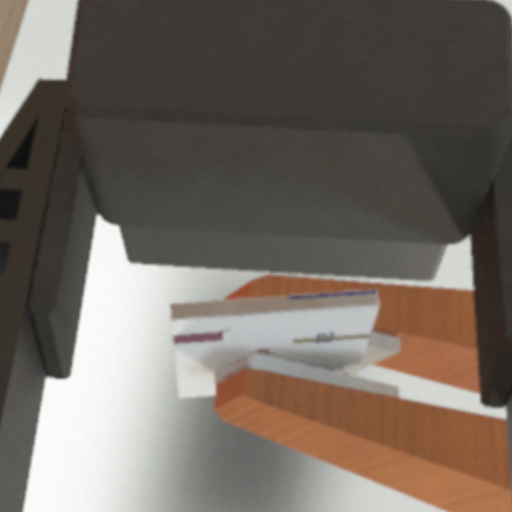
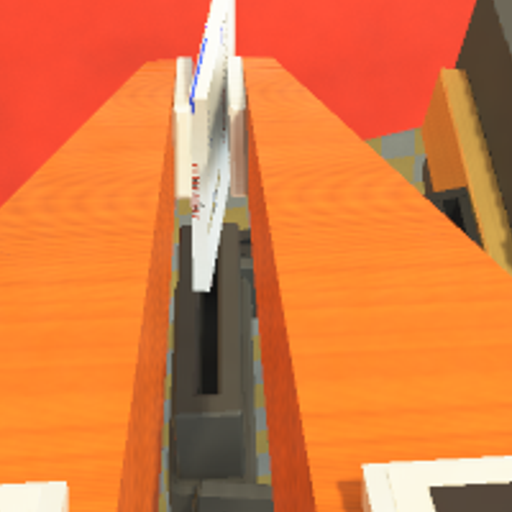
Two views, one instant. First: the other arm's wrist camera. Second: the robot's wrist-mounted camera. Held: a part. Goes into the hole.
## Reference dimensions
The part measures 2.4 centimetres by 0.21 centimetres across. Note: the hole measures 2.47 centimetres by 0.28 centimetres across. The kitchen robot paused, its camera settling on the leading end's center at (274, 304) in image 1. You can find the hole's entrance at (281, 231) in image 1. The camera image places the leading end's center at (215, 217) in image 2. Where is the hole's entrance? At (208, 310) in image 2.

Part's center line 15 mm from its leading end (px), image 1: (270, 345)
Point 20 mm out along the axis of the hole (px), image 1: (278, 294)
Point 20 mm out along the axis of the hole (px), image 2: (202, 211)
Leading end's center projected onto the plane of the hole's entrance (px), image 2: (220, 307)
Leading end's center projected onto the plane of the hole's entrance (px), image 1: (277, 247)

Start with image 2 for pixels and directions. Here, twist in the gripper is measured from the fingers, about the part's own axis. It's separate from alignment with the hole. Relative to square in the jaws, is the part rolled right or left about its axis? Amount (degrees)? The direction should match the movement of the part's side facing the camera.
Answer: Left, 9°

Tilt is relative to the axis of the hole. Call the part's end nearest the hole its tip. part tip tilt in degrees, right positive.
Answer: -2

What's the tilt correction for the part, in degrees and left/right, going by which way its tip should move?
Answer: 2° right

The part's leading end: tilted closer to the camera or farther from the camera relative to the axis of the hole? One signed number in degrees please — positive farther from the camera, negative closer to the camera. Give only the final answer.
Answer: -1

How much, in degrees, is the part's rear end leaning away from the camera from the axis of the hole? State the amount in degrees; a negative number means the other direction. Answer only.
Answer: 1

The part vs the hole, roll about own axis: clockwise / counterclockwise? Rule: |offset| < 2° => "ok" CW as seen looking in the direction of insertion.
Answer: Clockwise

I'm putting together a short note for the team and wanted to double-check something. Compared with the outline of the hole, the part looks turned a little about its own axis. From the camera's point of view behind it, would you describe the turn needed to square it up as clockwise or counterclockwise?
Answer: Counterclockwise
